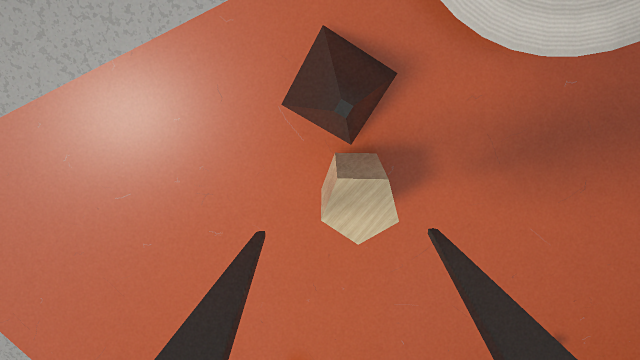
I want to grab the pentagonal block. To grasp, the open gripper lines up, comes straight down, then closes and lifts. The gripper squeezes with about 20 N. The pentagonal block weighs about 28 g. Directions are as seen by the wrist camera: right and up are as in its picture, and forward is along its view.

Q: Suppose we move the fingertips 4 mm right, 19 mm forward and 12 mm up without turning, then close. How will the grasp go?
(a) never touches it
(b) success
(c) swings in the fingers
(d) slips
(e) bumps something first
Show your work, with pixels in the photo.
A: Open fingertips: (279, 206) and (423, 203)
Their height above the table: 34 mm
Way in: clear.
The fingers overlap it by 7 mm from their tips.
Width at the pads: 38 mm
Once gripped, the pads press on it about 20° from head-on.
Weight: about 28 g
Center of mass: (357, 193), 2 mm horizontally from the middle of where it's gripped
The pads can hold that.
Answer: b
